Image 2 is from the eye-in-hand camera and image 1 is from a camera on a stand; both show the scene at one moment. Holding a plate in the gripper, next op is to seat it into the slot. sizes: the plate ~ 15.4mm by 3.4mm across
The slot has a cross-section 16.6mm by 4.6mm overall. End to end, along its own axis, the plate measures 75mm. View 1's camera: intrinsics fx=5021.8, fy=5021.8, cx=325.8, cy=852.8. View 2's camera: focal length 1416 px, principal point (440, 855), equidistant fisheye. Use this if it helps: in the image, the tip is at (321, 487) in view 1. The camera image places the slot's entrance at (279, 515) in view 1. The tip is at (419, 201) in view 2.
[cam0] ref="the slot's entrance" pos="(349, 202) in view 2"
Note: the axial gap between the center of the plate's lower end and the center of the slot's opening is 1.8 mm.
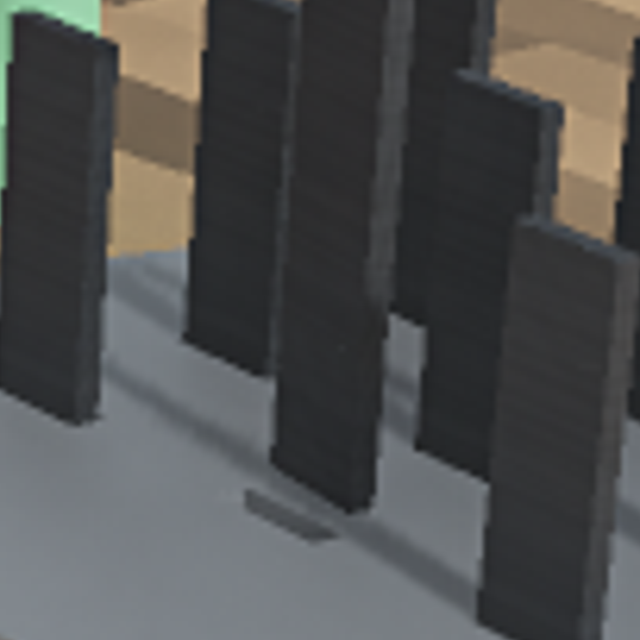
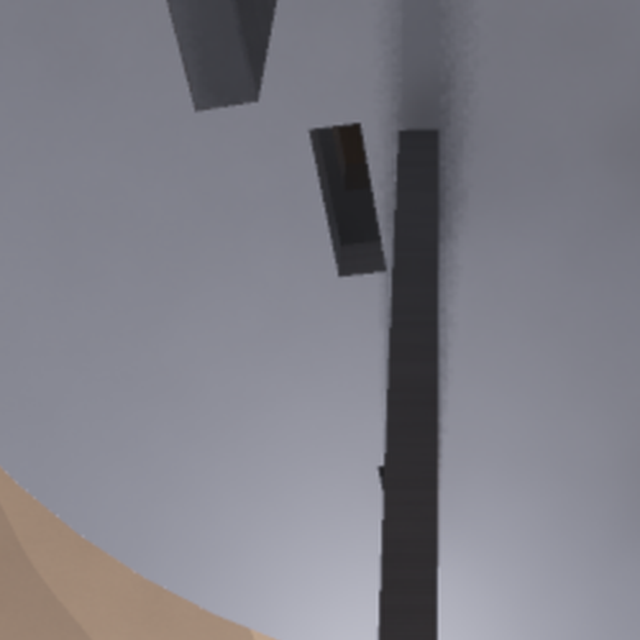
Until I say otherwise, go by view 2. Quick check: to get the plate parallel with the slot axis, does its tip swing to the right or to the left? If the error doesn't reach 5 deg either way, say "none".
none
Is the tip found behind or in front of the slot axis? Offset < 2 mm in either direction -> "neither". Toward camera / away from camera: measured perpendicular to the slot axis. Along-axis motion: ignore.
neither
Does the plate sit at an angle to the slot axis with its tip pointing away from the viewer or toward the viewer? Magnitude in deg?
Toward, 1 deg
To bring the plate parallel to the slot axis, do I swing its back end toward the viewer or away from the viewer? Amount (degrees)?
Toward, 1 deg
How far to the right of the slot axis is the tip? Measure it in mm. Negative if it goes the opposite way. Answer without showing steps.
6.3
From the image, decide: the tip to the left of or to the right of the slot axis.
Right
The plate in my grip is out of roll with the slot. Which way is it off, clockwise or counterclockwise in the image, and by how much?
Clockwise, by 7°.
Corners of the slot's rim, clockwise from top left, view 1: (214, 495), (245, 487), (344, 535), (312, 543)
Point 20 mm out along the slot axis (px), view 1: (291, 345)
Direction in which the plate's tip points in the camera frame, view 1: [-0.07, 0.89, 0.45]
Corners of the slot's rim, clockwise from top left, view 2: (308, 129), (360, 122), (387, 271), (338, 277)
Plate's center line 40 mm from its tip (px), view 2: (413, 506)
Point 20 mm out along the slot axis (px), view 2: (342, 328)
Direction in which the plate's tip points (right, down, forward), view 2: [0.00, -0.86, 0.52]
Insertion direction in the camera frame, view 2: [-0.02, -0.84, 0.54]
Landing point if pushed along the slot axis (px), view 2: (419, 190)
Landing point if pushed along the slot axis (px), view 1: (320, 503)
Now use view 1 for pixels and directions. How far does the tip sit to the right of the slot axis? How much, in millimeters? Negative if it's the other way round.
4.5
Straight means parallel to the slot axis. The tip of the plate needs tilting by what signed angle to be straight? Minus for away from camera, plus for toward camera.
+2°
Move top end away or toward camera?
away
